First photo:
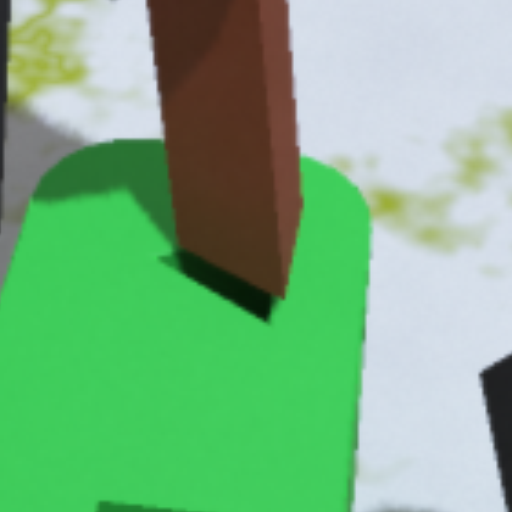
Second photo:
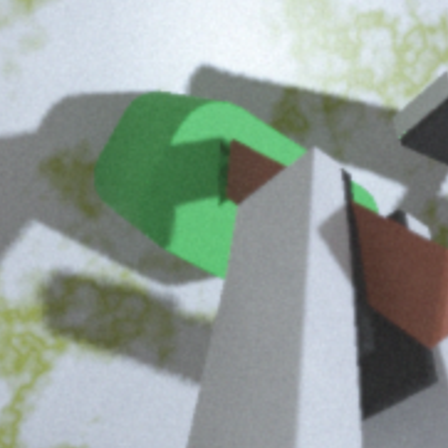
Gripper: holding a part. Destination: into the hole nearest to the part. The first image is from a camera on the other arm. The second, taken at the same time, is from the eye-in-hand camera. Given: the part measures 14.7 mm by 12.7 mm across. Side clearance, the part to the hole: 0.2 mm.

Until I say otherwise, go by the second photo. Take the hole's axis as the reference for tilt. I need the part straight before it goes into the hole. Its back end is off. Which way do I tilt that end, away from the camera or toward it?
Away from the camera.
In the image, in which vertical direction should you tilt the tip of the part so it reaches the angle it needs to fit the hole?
Down
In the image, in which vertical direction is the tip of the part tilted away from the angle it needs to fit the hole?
Up
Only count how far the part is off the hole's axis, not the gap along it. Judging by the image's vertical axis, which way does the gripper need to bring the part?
Down
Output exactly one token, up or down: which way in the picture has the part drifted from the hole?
up
